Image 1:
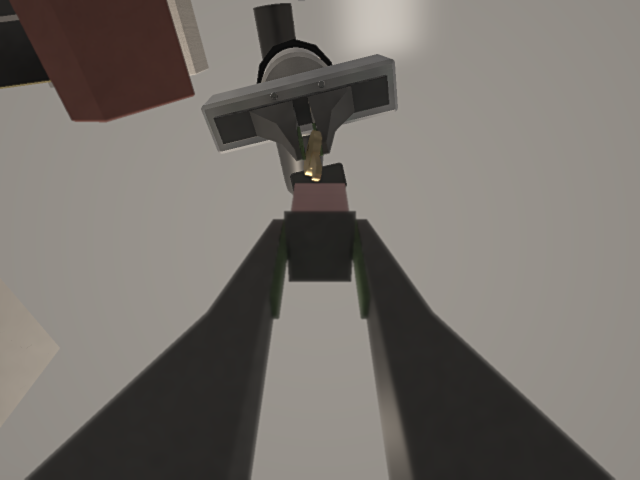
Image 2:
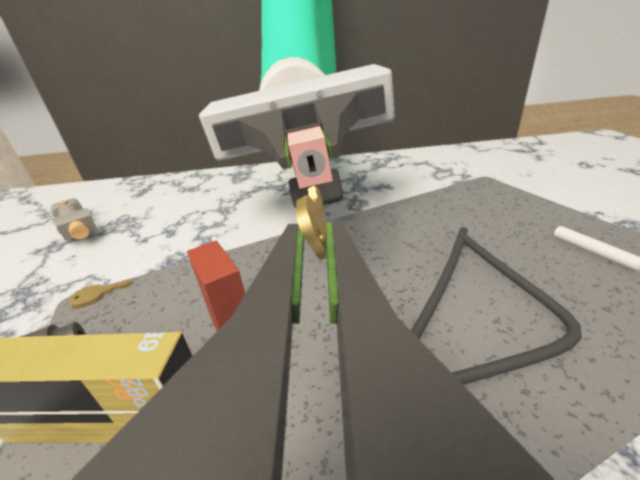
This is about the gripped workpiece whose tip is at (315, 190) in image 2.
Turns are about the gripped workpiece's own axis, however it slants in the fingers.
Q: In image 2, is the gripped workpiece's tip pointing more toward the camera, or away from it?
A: Away
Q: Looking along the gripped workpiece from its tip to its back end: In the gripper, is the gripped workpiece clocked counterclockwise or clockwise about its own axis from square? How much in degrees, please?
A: 26.6° clockwise
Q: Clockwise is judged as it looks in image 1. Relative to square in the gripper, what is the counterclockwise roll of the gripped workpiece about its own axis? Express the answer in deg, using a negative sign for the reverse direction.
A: -26.6
